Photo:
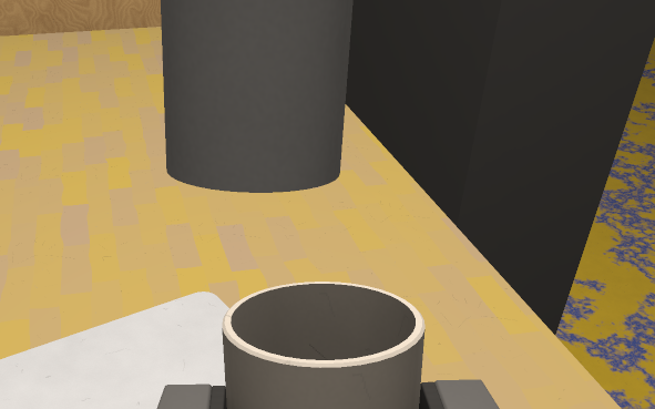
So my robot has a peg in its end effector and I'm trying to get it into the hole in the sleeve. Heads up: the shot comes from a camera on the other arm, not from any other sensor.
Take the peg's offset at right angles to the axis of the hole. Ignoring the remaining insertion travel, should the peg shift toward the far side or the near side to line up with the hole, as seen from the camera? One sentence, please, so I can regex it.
It should shift toward the far side.

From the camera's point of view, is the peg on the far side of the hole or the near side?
The near side

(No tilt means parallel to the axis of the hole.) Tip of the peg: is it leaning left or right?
Left.

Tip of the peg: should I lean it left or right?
Right.

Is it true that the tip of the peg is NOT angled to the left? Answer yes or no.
no

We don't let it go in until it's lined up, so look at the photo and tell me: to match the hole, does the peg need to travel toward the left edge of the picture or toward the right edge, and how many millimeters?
Toward the right edge, 9.4 mm

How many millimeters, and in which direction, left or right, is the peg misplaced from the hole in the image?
9.4 mm, left

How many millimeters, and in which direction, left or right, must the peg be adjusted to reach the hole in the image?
9.4 mm, right
